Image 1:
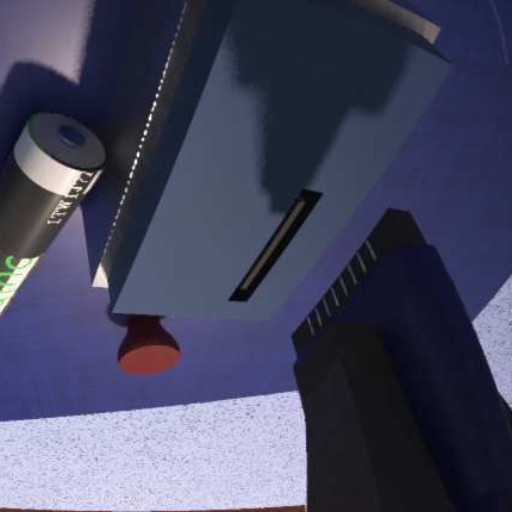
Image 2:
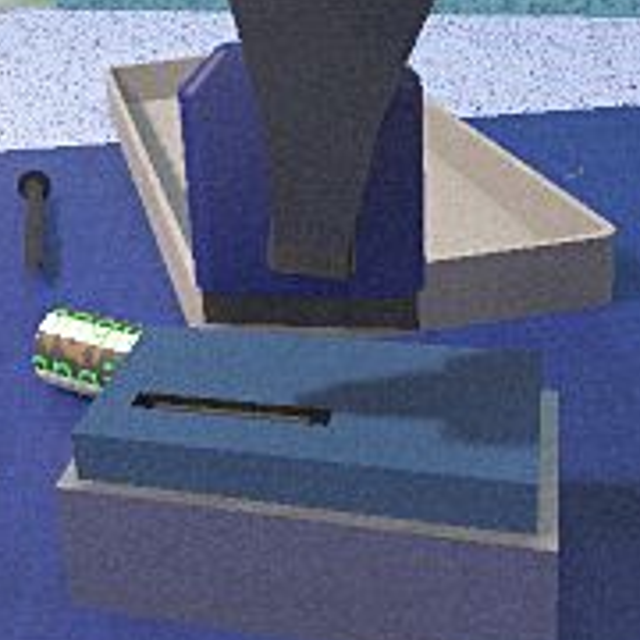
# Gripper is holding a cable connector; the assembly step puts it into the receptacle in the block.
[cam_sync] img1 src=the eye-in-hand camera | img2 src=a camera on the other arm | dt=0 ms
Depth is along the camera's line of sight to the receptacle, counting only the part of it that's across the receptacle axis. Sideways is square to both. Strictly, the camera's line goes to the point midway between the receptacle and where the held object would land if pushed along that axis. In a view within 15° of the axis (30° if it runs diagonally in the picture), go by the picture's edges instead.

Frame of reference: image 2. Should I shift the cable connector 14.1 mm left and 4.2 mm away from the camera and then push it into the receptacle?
No. Roll the cable connector 4.3° clockwise, as seen from its rear end. Then make that move, and guide it straight in.
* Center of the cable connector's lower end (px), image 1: (345, 280)
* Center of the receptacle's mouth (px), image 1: (272, 252)
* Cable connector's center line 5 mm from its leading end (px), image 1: (355, 306)
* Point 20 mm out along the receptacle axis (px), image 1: (302, 339)
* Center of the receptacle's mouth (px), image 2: (229, 408)
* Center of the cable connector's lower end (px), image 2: (310, 321)
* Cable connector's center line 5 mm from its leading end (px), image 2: (308, 292)
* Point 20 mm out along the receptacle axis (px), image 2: (221, 301)
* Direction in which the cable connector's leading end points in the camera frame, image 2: [0.10, 0.94, 0.31]
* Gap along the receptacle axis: 17.7 mm
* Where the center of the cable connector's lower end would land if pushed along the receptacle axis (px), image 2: (315, 417)
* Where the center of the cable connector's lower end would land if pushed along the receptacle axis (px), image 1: (309, 200)
